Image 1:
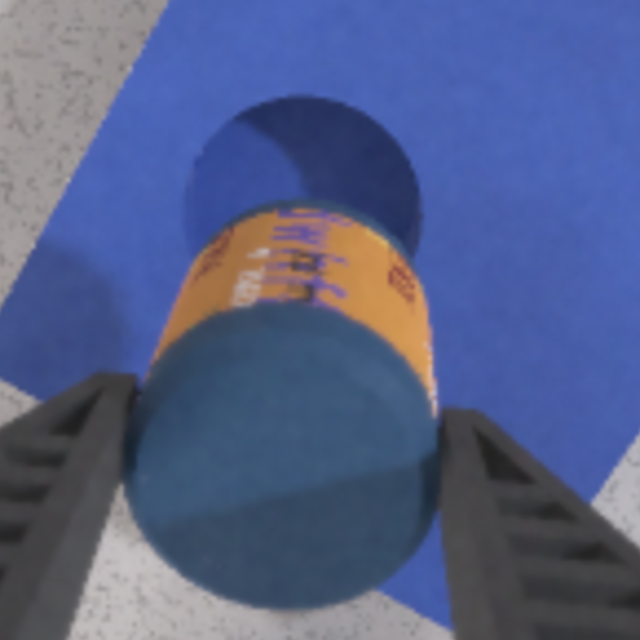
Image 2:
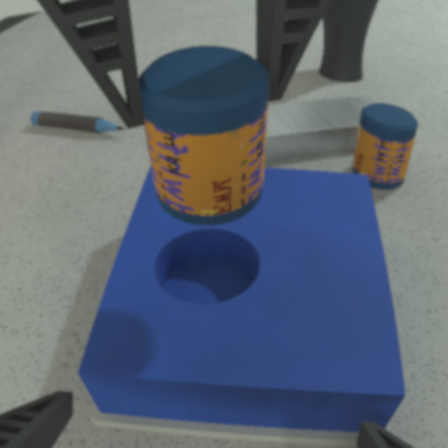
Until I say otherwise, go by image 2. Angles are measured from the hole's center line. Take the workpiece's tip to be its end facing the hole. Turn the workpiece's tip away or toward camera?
toward
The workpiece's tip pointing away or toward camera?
away
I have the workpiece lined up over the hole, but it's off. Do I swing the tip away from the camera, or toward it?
Toward the camera.
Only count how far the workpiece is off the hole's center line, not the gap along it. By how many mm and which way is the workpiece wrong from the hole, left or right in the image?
3.0 mm right
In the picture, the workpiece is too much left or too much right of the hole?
Too much right
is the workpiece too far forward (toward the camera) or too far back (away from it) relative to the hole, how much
too far forward, 4.4 mm
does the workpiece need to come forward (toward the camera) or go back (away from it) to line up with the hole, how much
back, 4.4 mm
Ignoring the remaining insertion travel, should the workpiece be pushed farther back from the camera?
Yes.
